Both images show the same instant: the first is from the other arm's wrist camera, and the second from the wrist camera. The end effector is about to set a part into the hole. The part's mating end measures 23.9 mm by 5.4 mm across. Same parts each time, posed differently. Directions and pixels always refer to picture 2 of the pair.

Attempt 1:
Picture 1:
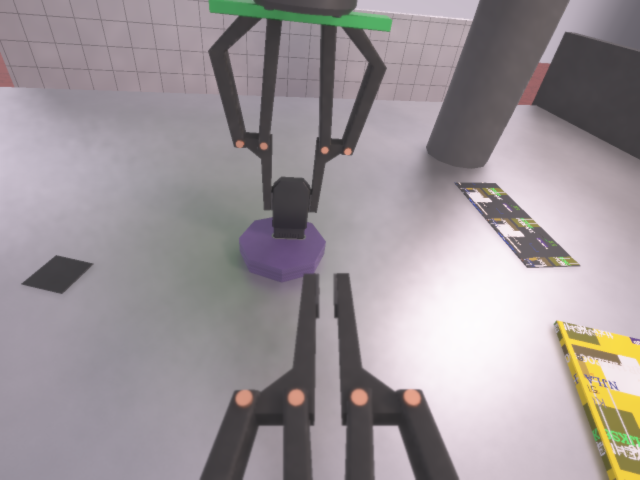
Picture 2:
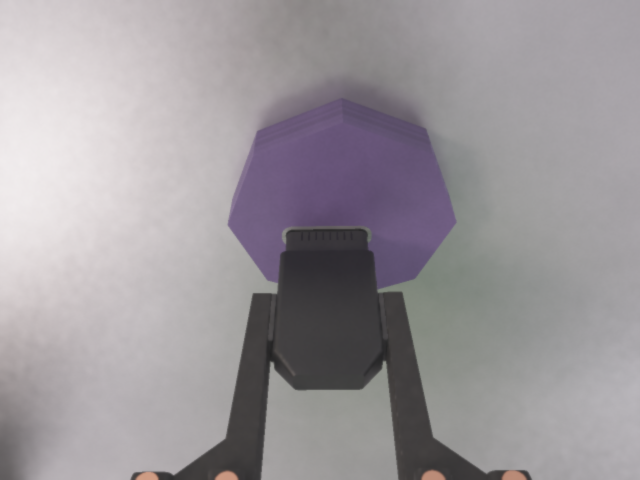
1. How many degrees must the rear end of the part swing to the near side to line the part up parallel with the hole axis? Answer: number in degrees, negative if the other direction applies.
0
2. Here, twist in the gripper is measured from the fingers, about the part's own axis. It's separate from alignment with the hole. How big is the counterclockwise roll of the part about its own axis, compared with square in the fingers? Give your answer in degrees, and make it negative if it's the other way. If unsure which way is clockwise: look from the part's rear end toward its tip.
0
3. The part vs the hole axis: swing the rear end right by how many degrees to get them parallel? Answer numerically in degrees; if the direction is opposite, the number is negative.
0

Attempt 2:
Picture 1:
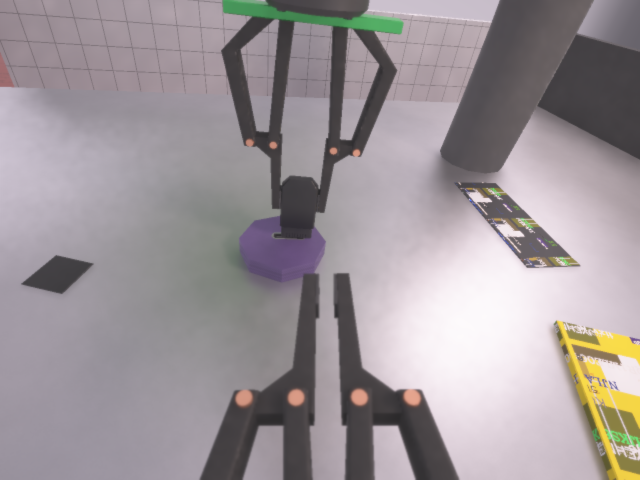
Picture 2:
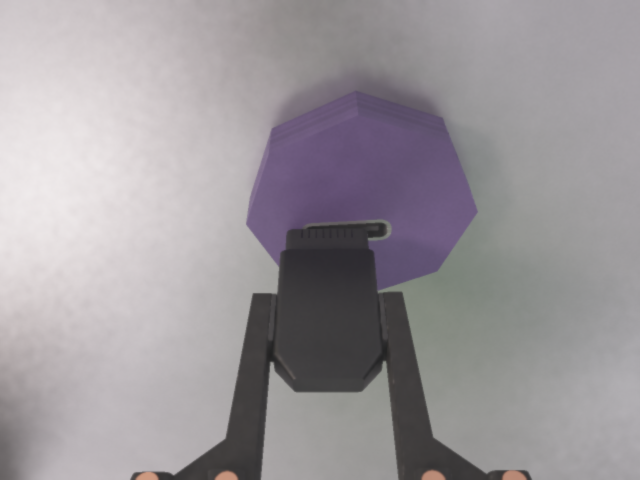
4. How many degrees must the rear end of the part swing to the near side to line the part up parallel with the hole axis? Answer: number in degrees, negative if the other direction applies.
3
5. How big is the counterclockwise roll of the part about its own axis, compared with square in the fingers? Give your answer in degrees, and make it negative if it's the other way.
0
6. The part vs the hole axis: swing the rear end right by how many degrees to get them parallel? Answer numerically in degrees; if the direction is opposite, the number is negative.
0

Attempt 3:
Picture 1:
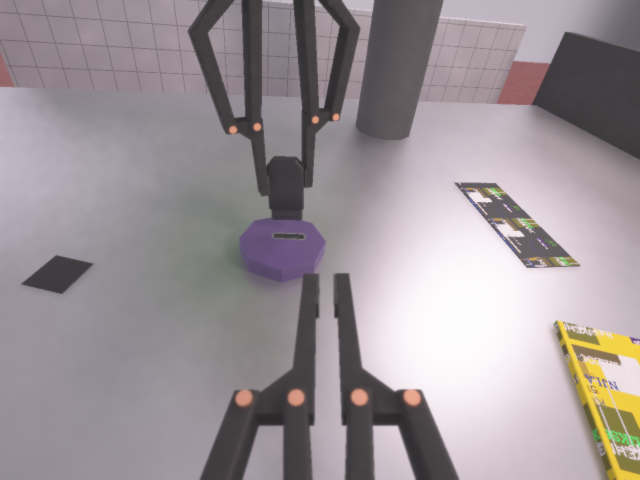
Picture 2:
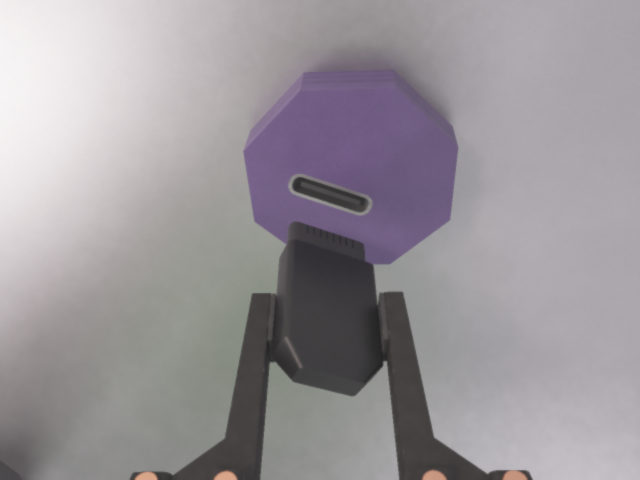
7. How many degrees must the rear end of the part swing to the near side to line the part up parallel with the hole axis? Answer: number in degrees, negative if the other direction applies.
4
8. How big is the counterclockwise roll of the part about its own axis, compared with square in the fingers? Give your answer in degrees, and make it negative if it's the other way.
-24
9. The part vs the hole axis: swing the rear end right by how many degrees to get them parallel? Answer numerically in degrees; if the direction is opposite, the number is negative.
-4

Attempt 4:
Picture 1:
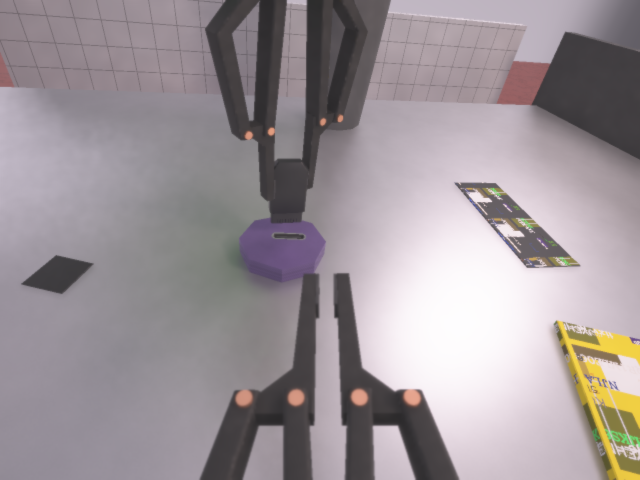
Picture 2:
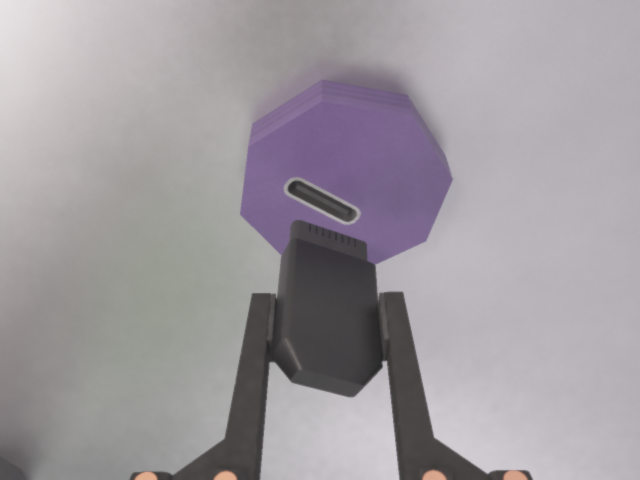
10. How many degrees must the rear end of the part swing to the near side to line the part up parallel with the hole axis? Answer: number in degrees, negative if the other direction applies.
2
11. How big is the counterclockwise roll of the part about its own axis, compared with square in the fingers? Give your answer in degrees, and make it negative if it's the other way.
-24
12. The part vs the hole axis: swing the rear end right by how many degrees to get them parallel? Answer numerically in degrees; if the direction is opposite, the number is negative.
1

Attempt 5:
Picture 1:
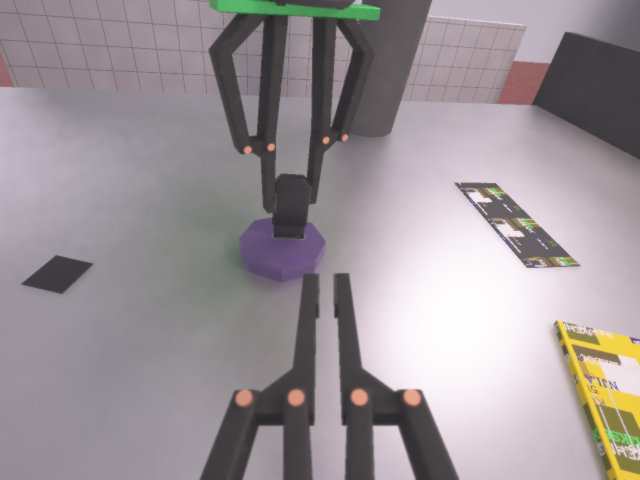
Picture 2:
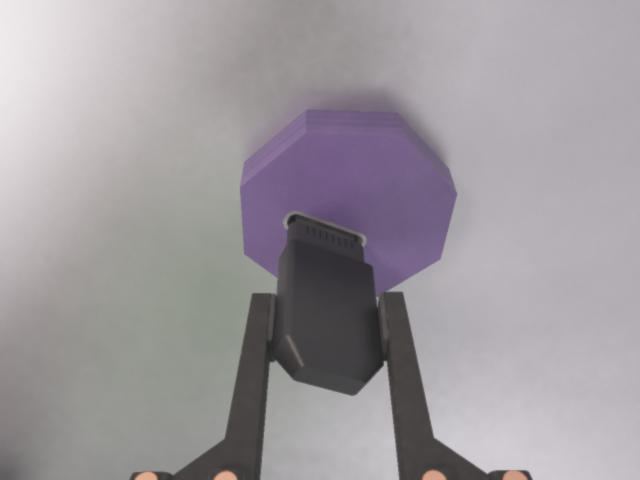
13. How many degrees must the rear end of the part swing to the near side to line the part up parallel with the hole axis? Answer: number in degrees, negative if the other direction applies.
0
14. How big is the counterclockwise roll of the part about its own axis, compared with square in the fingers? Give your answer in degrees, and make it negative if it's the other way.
-26
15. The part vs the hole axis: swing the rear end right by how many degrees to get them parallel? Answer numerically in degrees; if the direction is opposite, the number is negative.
0

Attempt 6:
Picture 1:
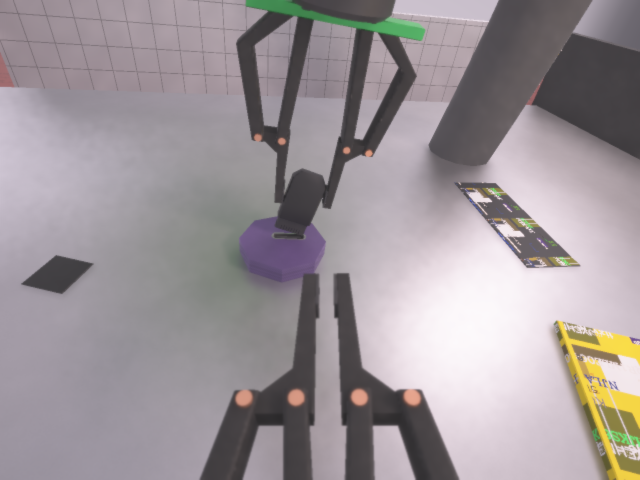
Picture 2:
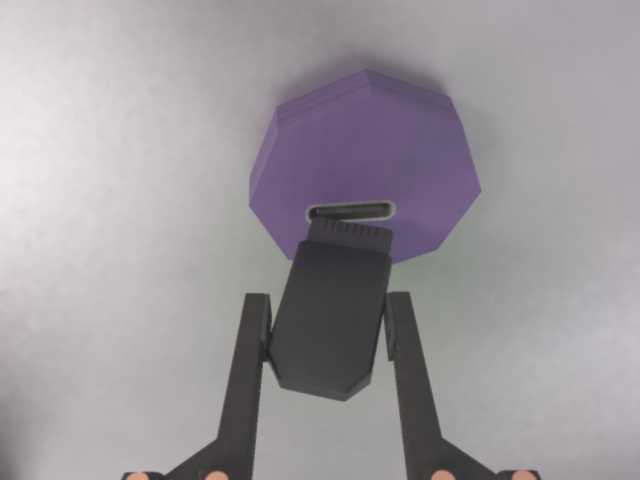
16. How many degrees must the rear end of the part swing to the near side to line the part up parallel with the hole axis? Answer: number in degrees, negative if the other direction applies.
6
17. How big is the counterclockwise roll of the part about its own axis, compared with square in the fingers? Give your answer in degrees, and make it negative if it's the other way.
0
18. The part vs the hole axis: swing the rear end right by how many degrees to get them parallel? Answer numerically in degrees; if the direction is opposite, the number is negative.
18
